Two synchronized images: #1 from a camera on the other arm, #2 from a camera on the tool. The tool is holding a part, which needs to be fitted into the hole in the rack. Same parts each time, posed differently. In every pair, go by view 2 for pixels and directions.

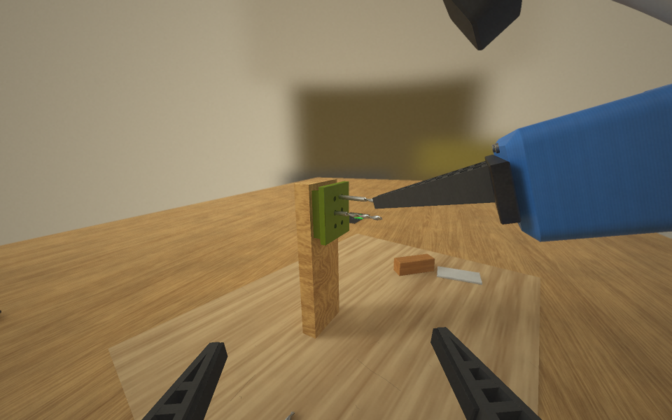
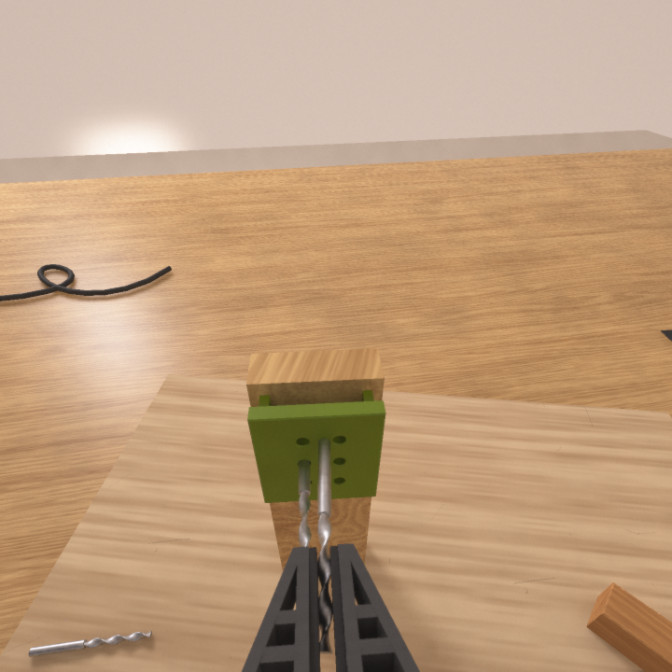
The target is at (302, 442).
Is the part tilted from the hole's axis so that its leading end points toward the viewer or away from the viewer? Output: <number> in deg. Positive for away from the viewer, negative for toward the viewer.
0

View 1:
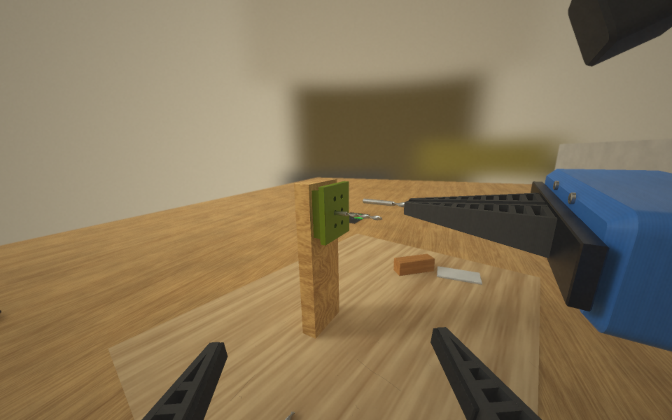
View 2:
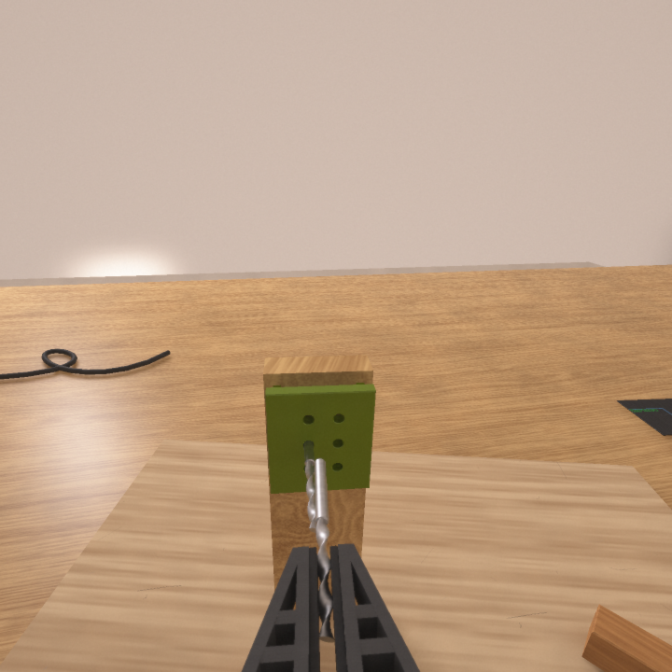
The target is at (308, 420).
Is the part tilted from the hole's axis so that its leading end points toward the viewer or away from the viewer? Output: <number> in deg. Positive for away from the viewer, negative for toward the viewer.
0

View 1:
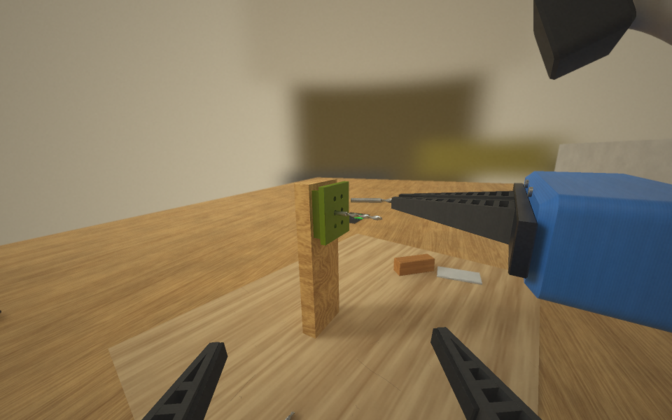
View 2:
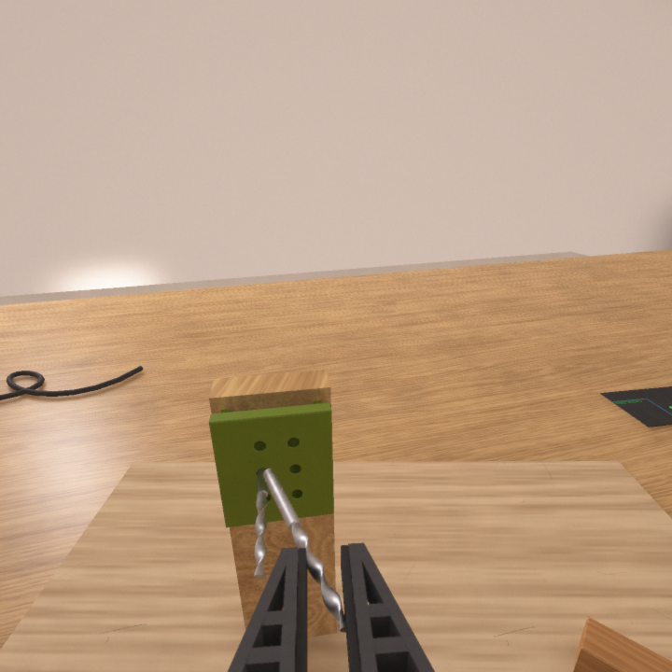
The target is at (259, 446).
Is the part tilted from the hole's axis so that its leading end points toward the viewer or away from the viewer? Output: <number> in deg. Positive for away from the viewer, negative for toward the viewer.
3

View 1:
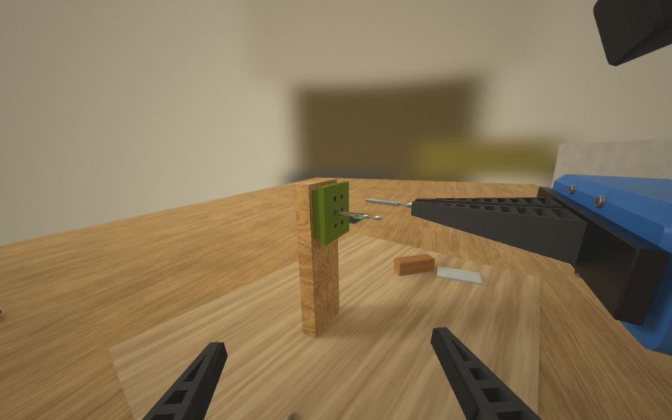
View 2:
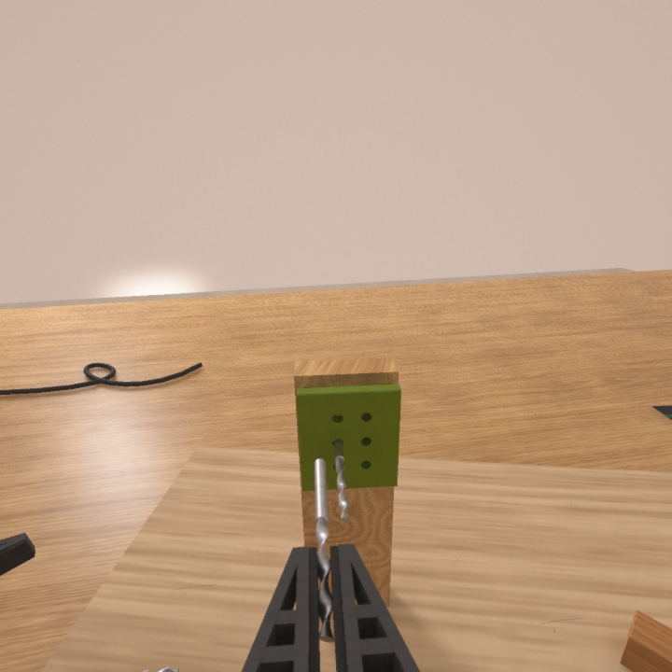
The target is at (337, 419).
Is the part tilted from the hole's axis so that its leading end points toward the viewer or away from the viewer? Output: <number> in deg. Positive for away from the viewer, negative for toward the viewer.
-2
